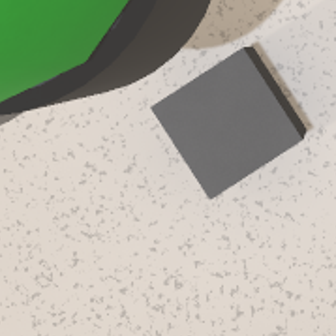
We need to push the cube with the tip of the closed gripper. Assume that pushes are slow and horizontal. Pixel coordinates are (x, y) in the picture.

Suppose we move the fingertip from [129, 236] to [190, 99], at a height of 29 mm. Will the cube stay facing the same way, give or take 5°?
No.
